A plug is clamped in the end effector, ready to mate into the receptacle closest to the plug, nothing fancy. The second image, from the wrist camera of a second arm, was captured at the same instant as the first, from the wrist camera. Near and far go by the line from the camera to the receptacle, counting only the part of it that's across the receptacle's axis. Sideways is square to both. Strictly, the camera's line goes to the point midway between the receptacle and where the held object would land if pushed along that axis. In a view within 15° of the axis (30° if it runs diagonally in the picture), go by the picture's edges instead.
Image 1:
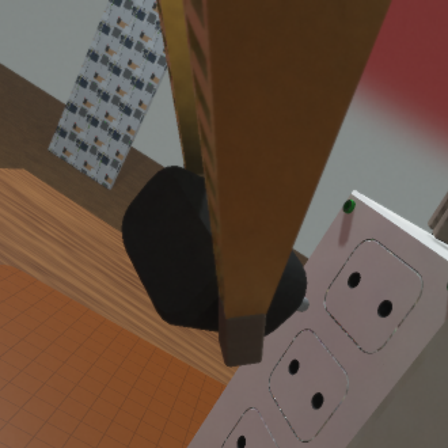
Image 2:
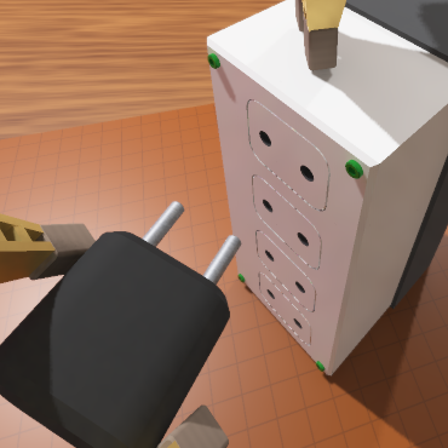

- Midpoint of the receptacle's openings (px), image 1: [368, 293]
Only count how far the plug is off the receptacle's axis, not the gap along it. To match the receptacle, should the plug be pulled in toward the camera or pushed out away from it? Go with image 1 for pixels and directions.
Pulled in
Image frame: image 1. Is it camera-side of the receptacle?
No.
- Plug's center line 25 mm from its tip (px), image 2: [149, 301]
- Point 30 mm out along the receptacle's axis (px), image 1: [299, 262]
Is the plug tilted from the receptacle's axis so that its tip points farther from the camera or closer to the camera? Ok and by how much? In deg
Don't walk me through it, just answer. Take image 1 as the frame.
21.8 degrees farther
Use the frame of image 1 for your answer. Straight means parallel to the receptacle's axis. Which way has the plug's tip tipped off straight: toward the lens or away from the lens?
Away from the lens, by 21.8°.
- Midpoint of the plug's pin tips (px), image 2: [207, 222]
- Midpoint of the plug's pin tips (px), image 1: [287, 281]
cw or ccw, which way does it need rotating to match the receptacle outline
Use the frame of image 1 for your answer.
ccw
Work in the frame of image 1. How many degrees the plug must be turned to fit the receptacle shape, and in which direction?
13.6° counterclockwise
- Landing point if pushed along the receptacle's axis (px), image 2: [282, 166]
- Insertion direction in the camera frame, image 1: [0.82, 0.27, 0.50]
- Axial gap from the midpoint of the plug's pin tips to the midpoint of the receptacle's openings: 29 mm
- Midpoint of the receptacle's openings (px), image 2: [285, 155]
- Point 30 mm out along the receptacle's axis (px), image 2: [204, 214]
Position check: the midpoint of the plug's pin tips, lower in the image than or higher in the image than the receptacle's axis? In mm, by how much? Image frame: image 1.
6 mm lower
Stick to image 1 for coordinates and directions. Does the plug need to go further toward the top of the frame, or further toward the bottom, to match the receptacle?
Further toward the top
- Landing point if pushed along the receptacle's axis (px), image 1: [354, 308]
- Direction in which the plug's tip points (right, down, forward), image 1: [0.62, 0.10, 0.78]
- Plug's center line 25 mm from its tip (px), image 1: [238, 265]
